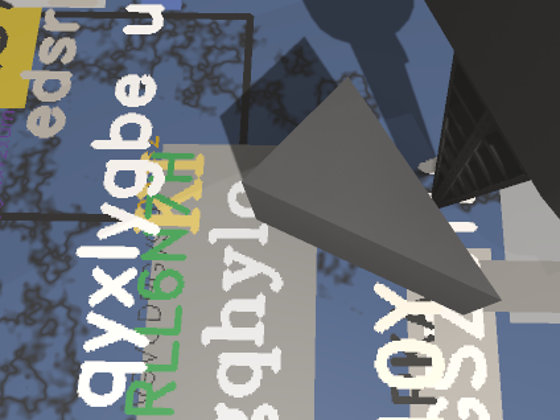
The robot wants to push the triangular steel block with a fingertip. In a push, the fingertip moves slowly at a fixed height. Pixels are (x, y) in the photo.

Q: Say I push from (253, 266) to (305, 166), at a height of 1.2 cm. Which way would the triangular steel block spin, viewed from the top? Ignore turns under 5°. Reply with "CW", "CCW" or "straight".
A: CW
